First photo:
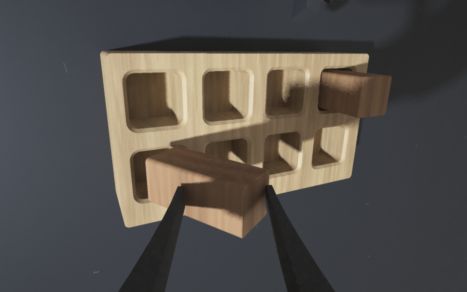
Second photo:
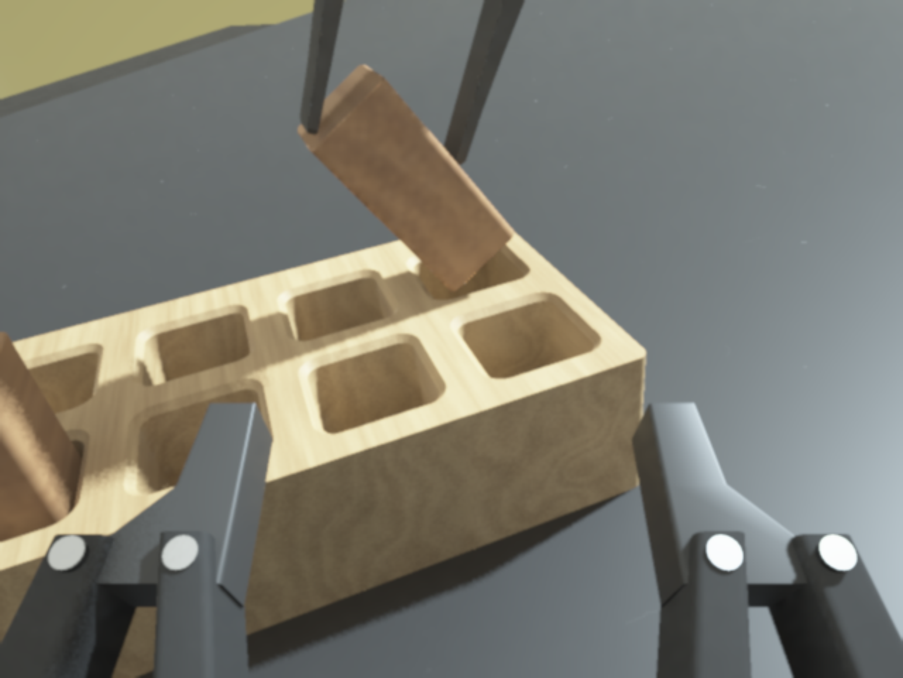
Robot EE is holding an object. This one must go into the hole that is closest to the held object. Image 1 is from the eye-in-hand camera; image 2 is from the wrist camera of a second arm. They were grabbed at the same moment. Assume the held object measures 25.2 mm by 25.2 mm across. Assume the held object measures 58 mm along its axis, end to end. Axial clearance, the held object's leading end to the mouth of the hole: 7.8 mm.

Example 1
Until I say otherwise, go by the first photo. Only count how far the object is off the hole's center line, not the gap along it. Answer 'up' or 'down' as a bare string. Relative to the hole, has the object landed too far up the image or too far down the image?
up
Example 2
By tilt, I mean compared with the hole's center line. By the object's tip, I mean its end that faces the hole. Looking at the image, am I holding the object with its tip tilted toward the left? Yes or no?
Yes
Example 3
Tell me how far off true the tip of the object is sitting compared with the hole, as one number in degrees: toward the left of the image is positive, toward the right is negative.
32°
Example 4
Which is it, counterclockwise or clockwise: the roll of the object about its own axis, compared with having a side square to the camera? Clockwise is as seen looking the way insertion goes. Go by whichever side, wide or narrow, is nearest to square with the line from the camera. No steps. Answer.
counterclockwise
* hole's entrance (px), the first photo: [161, 174]
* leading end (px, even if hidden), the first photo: [163, 172]
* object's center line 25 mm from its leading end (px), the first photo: [199, 184]
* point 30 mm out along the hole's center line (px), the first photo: [175, 196]
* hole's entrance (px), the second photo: [466, 266]
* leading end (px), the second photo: [469, 248]
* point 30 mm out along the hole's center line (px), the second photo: [455, 175]
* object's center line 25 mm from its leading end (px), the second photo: [418, 192]
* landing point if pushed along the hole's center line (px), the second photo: [472, 271]
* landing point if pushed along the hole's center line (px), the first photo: [160, 167]
